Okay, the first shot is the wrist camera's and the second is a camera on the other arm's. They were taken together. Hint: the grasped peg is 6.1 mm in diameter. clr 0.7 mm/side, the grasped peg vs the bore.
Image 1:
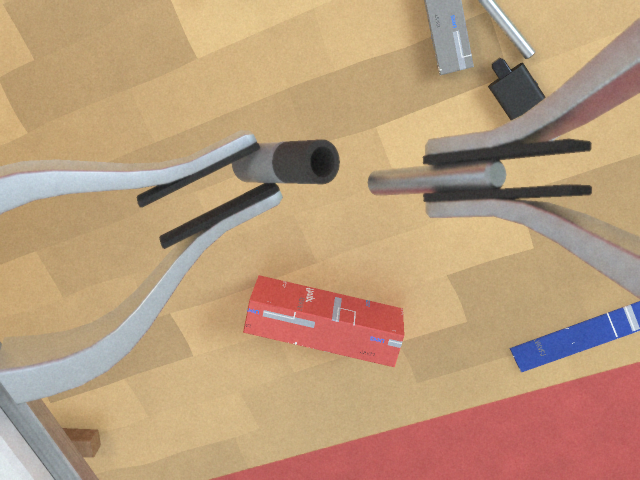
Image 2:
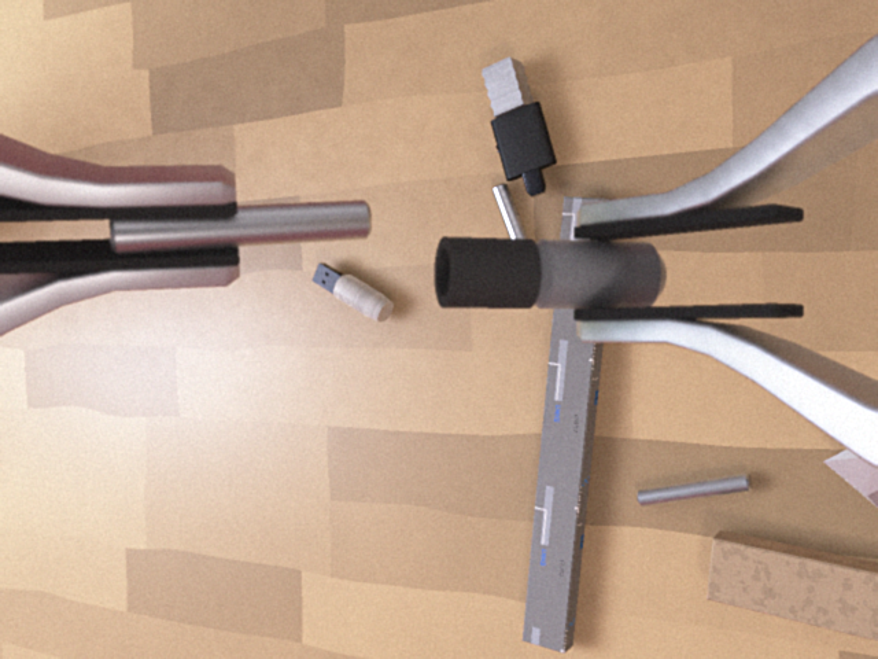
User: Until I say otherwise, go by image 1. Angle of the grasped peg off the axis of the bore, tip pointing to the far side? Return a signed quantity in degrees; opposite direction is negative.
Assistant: +3.8
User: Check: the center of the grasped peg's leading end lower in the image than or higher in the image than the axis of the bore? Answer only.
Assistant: Lower
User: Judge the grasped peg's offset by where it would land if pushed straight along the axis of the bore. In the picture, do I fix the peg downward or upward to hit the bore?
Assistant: Fix it upward in the picture.
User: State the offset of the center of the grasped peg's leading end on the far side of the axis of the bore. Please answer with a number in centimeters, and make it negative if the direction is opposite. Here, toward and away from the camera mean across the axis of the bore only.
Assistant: +0.78
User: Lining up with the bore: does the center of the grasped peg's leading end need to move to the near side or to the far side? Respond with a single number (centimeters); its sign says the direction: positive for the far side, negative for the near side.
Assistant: -0.78
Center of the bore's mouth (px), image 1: (322, 161)
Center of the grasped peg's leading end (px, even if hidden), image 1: (375, 183)
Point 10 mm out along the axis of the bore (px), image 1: (349, 161)
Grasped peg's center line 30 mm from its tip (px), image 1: (468, 176)
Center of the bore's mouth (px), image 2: (443, 272)
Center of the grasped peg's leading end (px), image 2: (368, 219)
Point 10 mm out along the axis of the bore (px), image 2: (379, 271)
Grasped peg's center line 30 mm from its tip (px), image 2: (167, 229)
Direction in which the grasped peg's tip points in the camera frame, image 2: [0.95, -0.08, 0.29]
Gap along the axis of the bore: 1.08 cm
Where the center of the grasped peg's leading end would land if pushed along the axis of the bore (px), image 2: (435, 221)
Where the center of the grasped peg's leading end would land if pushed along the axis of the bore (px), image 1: (346, 182)
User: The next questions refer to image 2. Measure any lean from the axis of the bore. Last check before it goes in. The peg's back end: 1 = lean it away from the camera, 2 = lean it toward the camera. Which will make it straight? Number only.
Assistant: 1
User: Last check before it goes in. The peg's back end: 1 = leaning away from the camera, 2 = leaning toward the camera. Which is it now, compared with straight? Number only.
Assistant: 2
